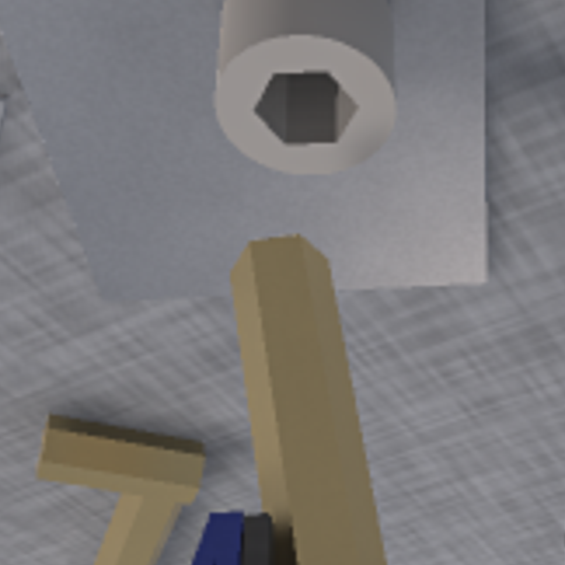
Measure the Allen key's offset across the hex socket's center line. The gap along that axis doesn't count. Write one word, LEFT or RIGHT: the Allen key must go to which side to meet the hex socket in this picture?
RIGHT
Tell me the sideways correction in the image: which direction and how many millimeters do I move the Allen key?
Right, 2 mm
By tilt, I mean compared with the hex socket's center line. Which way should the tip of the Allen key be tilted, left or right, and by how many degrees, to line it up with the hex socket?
Right, 9 degrees
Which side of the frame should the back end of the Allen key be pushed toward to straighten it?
Left
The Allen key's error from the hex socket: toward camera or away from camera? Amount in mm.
Away from camera, 8 mm.
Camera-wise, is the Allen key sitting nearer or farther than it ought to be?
farther
